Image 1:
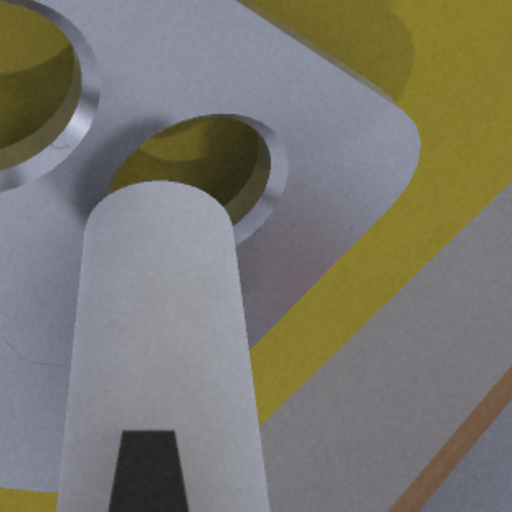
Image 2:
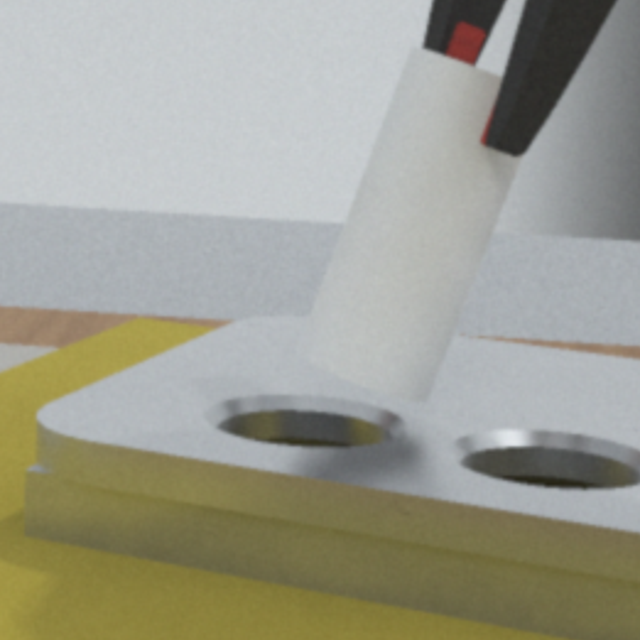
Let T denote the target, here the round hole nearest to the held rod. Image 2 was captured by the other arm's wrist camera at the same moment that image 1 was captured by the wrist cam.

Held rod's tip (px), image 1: (158, 237)
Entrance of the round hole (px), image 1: (197, 195)
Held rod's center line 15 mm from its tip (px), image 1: (160, 325)
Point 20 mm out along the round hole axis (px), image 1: (251, 296)
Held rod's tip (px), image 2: (362, 375)
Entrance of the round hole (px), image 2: (305, 419)
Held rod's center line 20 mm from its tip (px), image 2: (409, 251)
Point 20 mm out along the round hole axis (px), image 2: (313, 288)
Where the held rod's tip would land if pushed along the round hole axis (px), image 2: (359, 419)
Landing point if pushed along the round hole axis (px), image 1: (144, 205)
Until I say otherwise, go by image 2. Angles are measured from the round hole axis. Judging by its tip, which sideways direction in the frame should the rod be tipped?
Right
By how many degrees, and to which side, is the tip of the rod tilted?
17° to the left
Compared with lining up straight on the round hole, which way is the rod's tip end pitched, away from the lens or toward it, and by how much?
Toward the lens, 5°
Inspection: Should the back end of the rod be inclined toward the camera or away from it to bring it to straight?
The back end should be inclined 5° toward the camera.
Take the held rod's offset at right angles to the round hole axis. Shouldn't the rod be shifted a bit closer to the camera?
Yes
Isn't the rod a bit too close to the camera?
No
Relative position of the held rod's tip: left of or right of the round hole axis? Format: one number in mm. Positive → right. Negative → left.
+8.0
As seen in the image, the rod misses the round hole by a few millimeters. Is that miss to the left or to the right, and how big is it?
To the right, 8.0 mm
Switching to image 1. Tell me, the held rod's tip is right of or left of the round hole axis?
Left
